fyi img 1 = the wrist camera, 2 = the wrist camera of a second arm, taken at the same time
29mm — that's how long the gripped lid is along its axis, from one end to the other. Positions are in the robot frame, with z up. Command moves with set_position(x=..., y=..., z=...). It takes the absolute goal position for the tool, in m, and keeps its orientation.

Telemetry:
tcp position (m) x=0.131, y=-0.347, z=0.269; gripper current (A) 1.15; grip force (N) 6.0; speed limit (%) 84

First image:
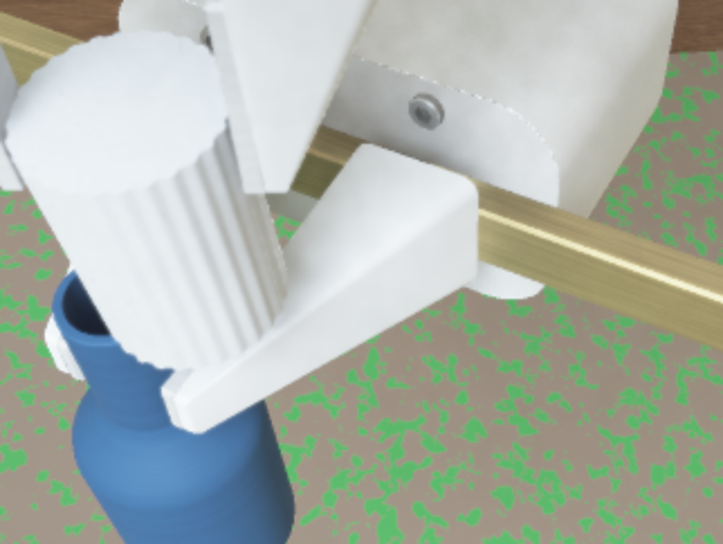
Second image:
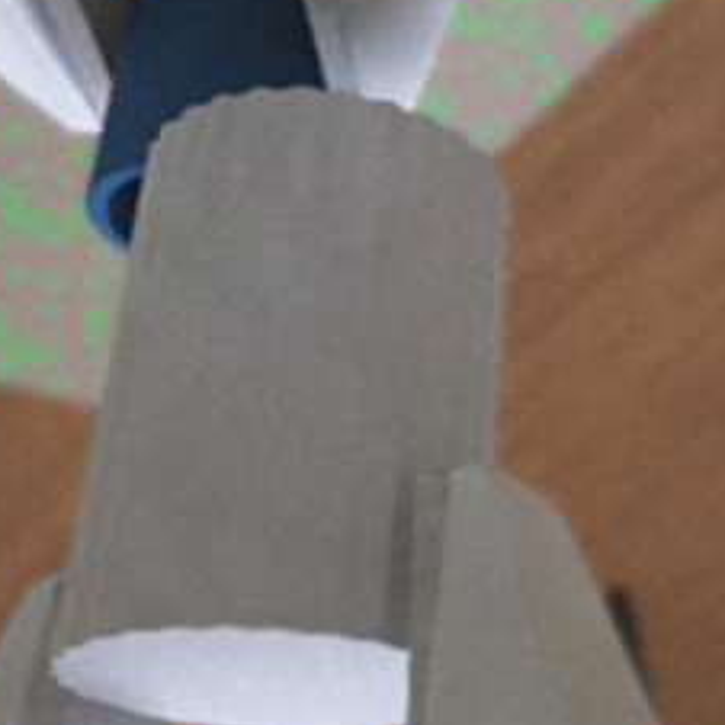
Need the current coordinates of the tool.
x=0.131, y=-0.347, z=0.269
